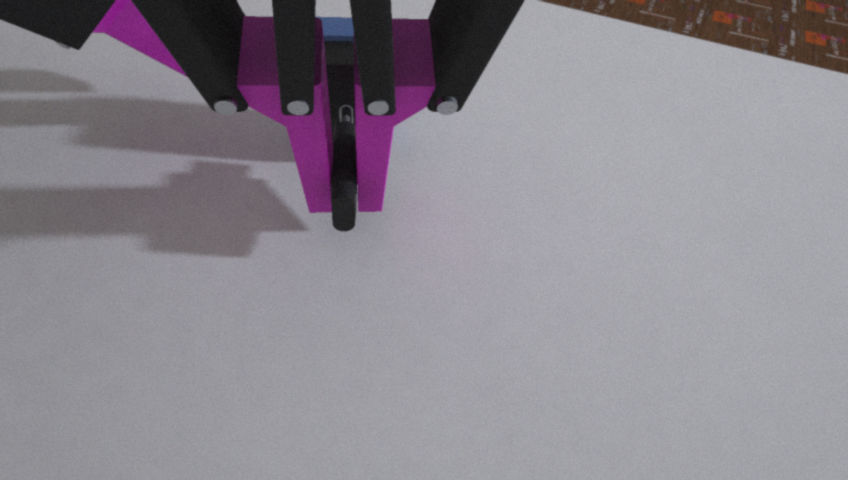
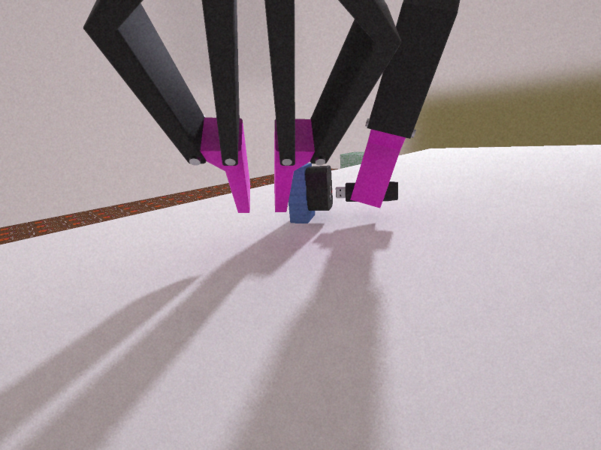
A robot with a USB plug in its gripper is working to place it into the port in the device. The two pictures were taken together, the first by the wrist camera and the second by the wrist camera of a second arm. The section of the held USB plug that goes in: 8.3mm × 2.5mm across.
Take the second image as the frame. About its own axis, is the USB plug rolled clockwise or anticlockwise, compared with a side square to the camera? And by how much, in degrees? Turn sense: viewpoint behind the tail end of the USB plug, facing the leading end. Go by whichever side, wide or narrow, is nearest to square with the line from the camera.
Hard to tell from this view: probably between 10° clockwise and 30° anticlockwise. I'd look again from closer, or from another side.
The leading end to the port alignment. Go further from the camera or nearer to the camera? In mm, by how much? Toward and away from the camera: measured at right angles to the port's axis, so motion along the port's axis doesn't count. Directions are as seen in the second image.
0.0 mm
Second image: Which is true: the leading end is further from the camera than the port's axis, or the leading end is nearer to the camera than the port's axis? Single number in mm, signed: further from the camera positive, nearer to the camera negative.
0.0
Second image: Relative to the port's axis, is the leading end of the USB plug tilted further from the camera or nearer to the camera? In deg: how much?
0°
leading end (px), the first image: [346, 125]
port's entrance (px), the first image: [346, 118]
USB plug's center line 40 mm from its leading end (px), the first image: [343, 209]
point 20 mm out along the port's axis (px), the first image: [345, 156]
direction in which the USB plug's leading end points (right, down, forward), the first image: [-0.07, -0.69, 0.72]
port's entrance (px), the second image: [330, 192]
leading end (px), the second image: [336, 192]
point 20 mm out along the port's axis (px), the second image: [358, 191]
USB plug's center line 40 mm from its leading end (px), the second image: [394, 191]
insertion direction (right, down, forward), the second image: [-0.96, -0.01, 0.28]
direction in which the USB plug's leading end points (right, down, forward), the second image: [-0.96, -0.01, 0.29]
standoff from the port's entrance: 3.9 mm
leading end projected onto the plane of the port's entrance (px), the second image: [330, 192]
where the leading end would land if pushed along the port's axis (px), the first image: [346, 119]
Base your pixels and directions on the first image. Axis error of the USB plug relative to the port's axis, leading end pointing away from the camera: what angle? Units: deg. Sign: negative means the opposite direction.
0
